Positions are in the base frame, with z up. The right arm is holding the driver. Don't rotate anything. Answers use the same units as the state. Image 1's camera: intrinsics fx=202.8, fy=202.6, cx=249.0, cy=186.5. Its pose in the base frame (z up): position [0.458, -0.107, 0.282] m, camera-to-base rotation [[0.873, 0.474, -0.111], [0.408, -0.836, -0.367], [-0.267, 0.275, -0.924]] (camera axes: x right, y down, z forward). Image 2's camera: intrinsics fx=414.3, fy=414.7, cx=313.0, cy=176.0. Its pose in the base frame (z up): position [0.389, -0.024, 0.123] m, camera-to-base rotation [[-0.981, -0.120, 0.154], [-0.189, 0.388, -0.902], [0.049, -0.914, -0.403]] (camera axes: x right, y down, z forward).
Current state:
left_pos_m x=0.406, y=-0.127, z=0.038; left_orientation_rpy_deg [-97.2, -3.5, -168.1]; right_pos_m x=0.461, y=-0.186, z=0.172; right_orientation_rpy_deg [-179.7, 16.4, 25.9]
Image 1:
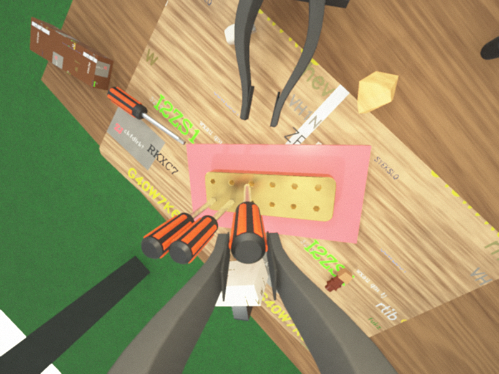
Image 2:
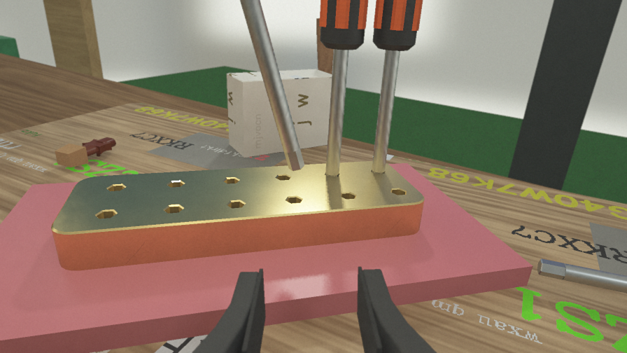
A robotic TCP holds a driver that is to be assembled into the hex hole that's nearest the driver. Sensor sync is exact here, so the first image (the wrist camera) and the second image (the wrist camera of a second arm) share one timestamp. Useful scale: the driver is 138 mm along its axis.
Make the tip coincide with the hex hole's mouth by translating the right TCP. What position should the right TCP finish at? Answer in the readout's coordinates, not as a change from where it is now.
x=0.462, y=-0.187, z=0.154
